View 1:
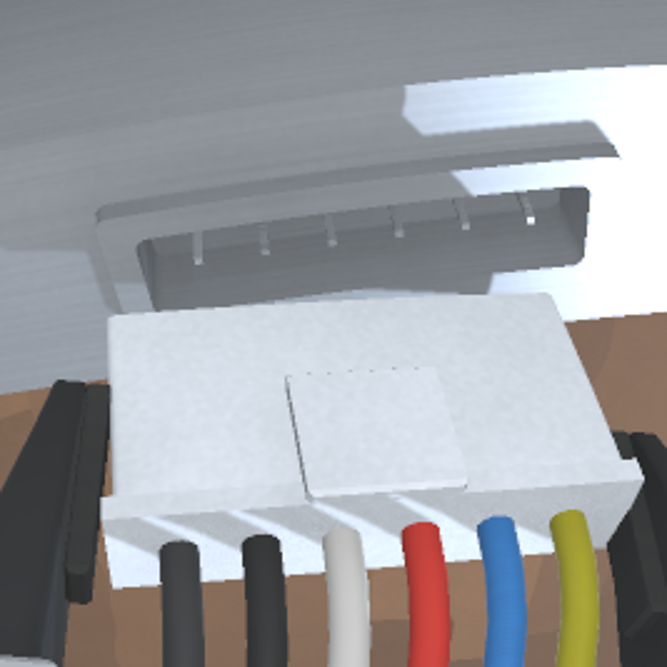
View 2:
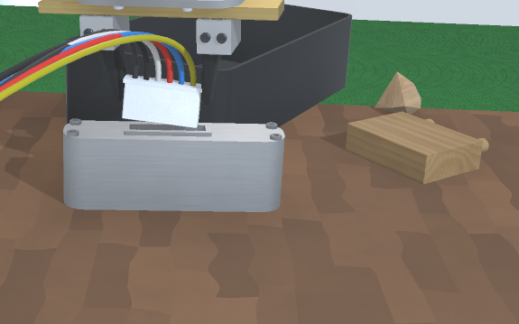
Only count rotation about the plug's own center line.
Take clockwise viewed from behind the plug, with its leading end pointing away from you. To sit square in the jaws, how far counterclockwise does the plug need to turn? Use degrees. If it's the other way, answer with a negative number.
-5.6
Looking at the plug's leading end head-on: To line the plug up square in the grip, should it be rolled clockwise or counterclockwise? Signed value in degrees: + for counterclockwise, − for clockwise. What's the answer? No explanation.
5.6
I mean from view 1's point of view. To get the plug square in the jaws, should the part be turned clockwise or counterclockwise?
Clockwise
